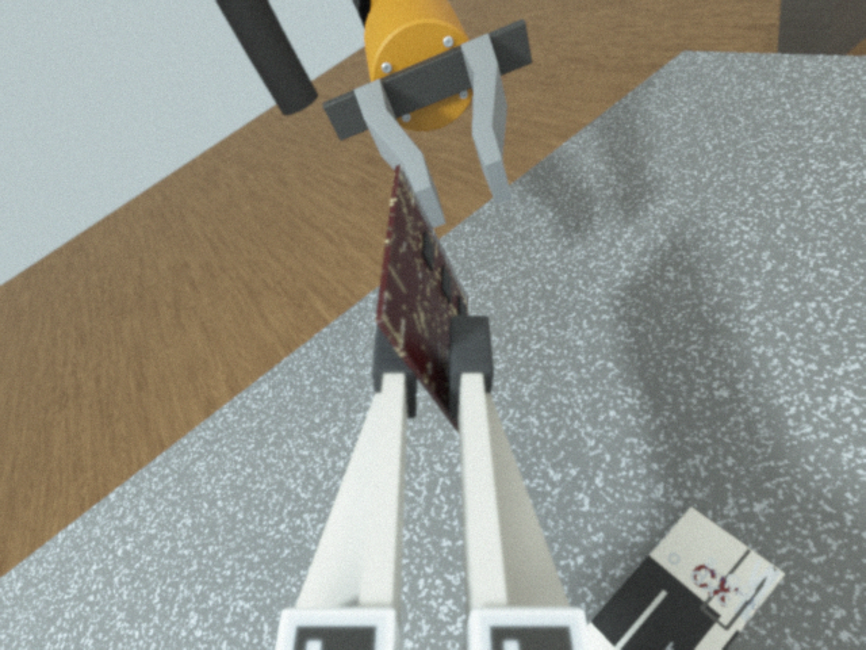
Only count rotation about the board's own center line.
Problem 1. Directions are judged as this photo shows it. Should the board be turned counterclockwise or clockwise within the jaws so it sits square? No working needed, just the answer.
Clockwise
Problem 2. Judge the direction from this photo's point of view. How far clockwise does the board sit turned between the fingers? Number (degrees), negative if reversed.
-22
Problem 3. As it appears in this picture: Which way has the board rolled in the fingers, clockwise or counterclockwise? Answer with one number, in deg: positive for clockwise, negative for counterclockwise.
-22
